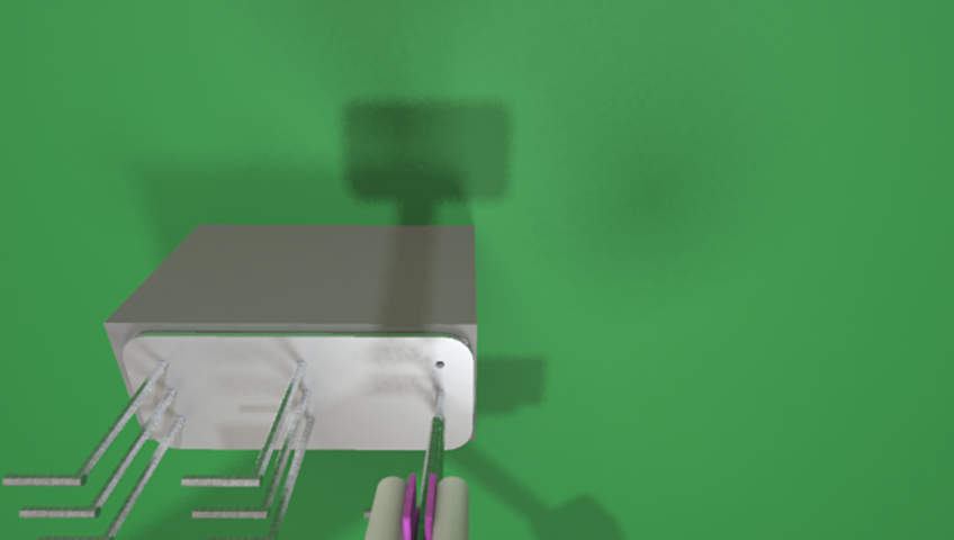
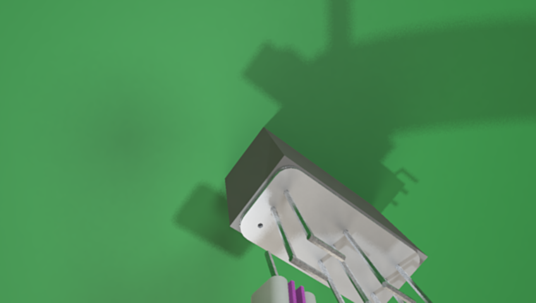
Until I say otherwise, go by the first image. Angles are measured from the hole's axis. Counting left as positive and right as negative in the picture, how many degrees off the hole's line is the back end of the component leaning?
2.5°
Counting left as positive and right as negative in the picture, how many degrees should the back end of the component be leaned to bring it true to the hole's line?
-2.5°
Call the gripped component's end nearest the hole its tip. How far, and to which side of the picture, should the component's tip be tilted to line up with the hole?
2.5° to the left
